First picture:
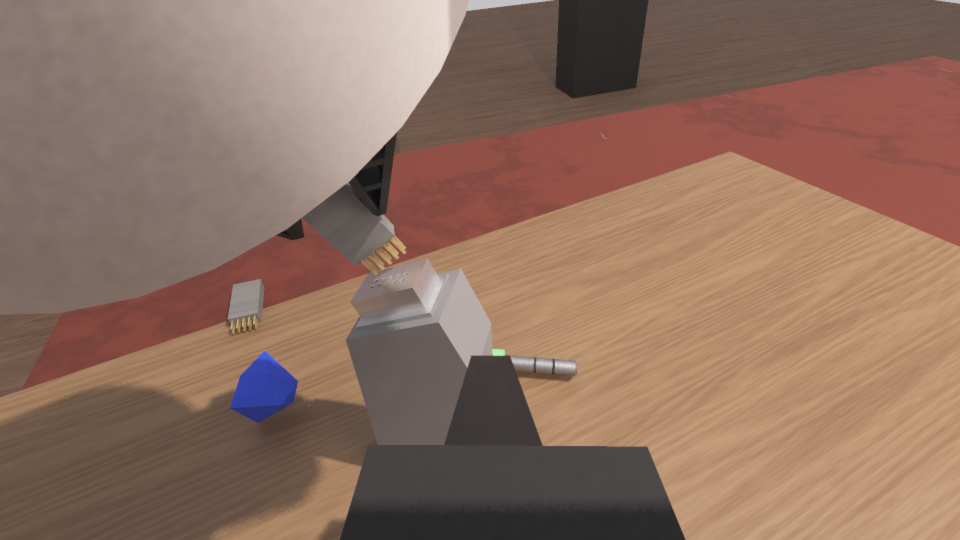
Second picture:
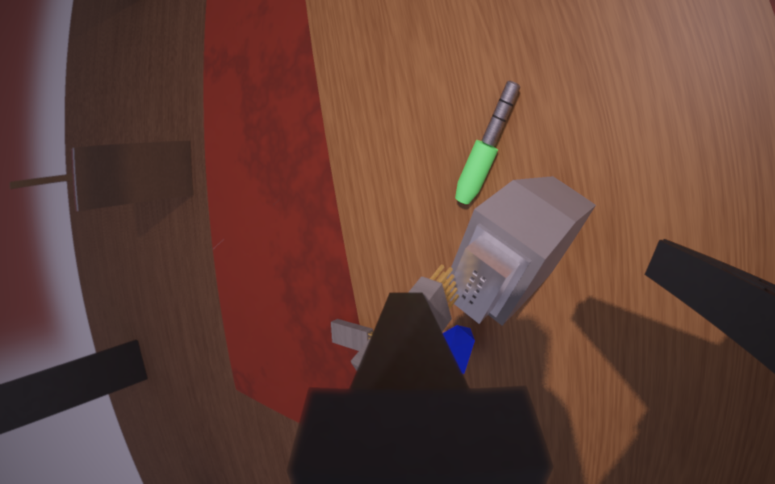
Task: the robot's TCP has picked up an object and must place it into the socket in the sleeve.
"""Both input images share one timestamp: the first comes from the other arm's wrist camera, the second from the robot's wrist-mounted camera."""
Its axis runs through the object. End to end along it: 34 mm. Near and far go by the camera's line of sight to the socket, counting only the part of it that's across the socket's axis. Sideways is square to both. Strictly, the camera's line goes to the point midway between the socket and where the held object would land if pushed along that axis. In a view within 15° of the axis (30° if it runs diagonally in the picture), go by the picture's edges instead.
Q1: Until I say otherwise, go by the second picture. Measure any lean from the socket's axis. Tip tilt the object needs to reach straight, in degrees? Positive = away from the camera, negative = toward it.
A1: +8°
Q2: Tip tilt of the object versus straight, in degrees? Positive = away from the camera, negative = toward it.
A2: -8°
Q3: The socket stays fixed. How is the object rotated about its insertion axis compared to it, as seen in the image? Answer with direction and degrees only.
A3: counterclockwise 23 degrees
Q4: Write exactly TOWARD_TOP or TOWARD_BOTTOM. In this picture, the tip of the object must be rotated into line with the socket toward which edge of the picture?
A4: TOWARD_BOTTOM
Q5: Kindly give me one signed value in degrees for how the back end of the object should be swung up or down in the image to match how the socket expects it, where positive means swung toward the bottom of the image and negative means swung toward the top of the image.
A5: -10°
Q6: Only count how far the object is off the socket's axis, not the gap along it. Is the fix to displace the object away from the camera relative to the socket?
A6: No
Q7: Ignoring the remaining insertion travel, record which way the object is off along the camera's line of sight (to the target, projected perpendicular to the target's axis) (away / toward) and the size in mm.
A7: Away, 2.0 mm
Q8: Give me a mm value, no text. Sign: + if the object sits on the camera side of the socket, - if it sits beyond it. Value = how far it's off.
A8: -2.0
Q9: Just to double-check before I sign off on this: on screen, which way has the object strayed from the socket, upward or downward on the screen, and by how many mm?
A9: Upward, 5.4 mm
